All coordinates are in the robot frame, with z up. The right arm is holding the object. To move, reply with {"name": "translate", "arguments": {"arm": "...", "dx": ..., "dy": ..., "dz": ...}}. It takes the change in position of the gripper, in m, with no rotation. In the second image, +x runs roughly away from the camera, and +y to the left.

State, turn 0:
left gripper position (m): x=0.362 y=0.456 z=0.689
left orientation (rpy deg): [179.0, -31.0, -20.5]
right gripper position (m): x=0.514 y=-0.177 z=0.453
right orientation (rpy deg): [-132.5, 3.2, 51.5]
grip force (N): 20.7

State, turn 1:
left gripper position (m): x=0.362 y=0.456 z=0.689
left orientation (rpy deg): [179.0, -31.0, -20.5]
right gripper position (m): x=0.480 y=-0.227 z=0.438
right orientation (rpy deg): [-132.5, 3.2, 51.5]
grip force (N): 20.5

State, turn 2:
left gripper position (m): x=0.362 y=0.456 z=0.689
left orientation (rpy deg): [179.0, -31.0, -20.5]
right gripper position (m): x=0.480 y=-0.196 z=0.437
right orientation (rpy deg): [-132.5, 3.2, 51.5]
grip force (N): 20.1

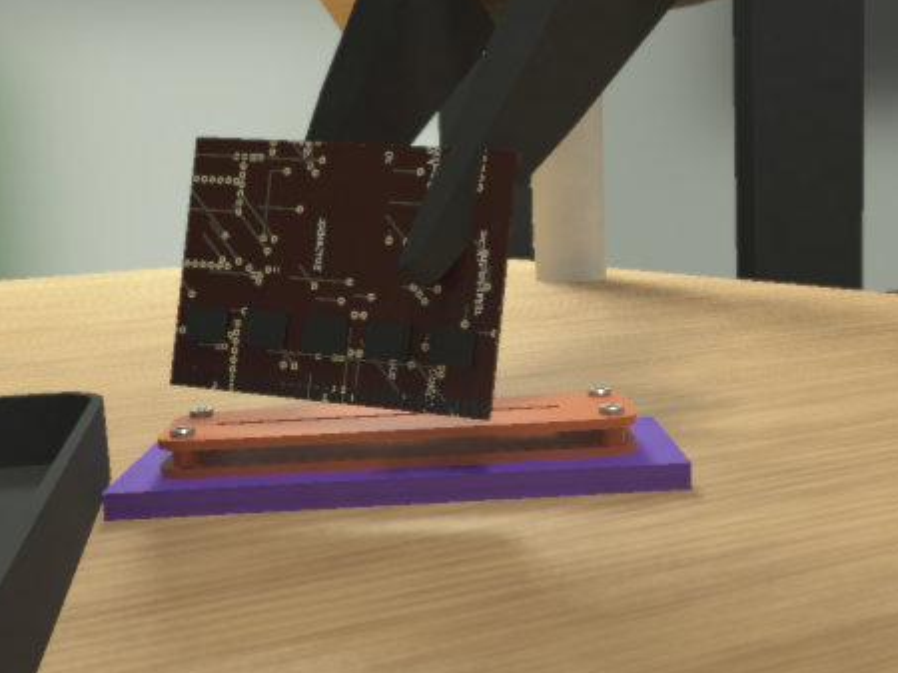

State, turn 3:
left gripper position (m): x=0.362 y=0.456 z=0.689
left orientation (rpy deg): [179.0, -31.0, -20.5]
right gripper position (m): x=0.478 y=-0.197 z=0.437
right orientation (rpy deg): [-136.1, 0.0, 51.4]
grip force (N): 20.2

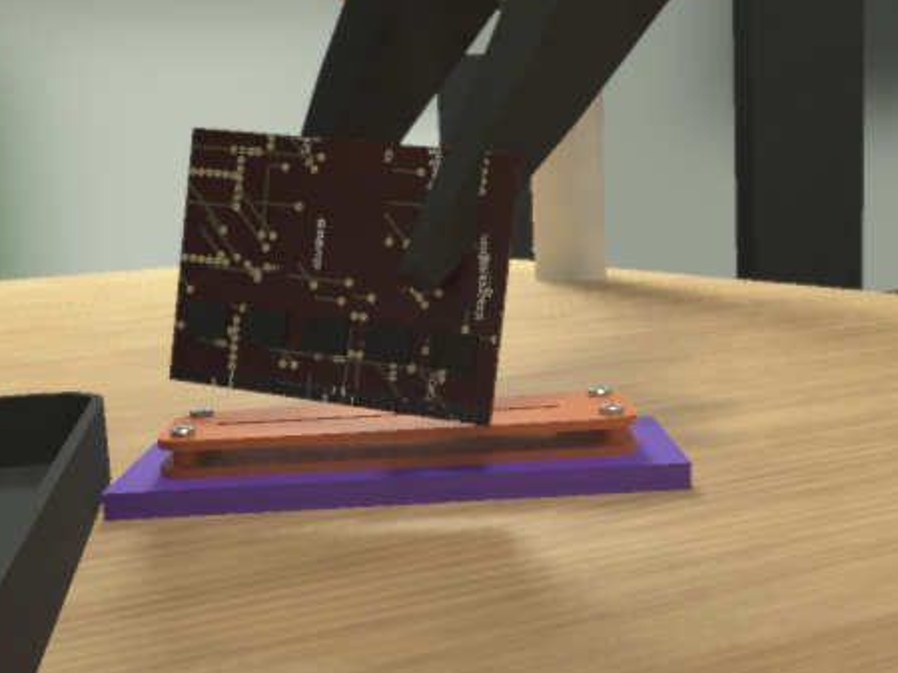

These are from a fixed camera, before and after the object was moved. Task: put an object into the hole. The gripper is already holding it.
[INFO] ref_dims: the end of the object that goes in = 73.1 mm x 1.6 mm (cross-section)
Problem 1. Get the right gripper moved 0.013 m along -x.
{"name": "translate", "arguments": {"arm": "right", "dx": -0.013, "dy": 0.000, "dz": 0.000}}
